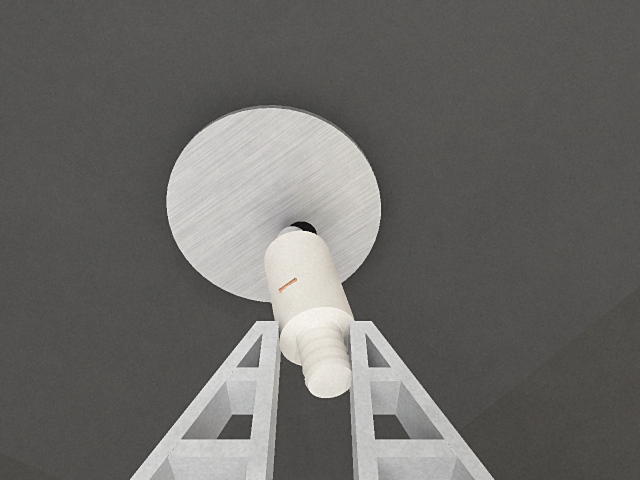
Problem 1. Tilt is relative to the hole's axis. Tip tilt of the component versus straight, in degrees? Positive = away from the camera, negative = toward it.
-4°

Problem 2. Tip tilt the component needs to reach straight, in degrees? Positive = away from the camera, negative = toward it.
+4°

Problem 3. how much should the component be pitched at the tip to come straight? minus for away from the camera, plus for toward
-4°

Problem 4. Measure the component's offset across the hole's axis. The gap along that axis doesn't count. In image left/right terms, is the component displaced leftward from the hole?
Yes

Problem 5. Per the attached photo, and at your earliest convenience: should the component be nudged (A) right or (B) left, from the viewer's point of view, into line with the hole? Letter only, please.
A

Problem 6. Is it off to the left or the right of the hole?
left

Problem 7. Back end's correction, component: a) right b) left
b

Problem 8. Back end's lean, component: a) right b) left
a

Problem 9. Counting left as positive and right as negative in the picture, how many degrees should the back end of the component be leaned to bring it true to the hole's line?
11°
